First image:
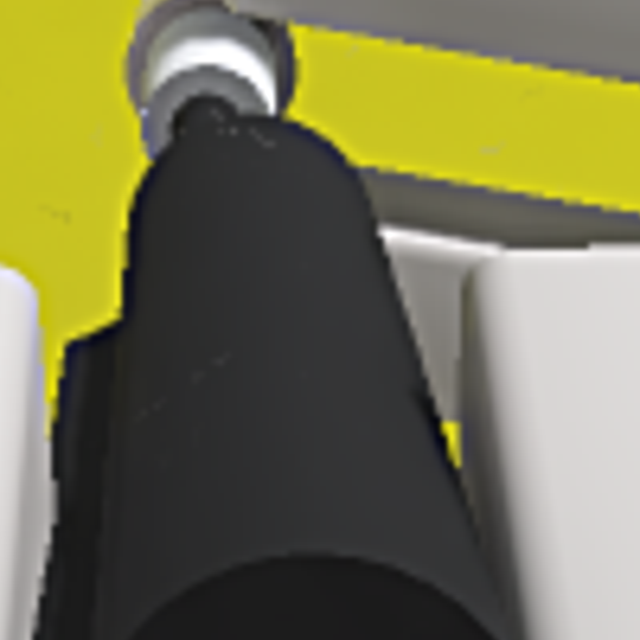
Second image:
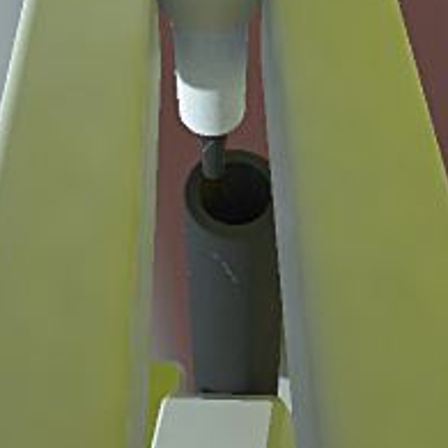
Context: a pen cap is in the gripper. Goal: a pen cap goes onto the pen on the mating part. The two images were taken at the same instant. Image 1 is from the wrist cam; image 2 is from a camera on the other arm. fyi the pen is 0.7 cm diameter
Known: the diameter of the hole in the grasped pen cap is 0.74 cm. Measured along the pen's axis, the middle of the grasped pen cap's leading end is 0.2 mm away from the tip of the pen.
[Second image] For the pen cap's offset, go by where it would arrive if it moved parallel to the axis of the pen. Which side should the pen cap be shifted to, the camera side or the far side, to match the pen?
The far side, 2.4 mm.
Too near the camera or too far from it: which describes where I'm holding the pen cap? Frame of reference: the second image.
Too near the camera.
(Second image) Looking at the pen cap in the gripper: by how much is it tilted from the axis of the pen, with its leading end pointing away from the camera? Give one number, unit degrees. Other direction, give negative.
1
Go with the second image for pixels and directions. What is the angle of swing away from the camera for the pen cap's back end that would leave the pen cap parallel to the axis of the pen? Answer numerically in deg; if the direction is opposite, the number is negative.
1
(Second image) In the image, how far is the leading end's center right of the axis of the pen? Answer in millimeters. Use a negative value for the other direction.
2.2
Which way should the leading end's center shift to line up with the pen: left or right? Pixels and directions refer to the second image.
left
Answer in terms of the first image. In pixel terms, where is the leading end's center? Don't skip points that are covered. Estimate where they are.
(250, 233)
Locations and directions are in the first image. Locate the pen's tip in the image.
(204, 174)
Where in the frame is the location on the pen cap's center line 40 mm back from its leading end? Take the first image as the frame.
(288, 566)
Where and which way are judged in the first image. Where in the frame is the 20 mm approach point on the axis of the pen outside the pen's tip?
(196, 290)
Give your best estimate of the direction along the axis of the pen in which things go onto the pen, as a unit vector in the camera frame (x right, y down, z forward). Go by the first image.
[0.04, -0.14, 0.99]
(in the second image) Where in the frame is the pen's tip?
(213, 170)
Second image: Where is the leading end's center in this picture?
(235, 192)
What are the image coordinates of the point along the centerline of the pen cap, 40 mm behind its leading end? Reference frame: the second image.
(236, 377)
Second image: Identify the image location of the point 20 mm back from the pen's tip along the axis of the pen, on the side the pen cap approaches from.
(216, 269)
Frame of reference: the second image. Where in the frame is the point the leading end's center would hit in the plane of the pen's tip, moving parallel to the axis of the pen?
(235, 191)
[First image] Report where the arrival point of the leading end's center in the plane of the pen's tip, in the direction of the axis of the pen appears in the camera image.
(250, 232)
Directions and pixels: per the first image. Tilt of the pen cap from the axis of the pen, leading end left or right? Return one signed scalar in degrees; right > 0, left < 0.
-1
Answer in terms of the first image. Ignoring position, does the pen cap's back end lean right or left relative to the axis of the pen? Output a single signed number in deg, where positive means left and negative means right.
-1
